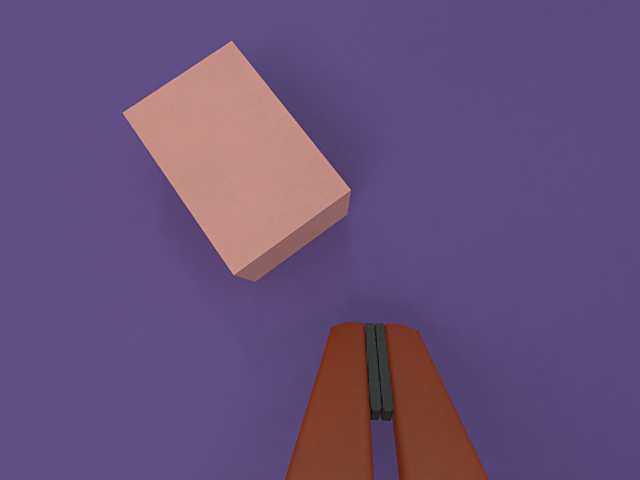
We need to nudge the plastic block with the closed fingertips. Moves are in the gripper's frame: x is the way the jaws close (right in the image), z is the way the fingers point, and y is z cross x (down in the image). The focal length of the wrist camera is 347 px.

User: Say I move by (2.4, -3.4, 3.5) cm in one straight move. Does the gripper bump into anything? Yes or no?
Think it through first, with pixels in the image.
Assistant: Path of the gripper's tip: (373, 328) to (465, 145)
Height above the table: 0.7 cm to 0.7 cm
Nothing is in the way.
Answer: No
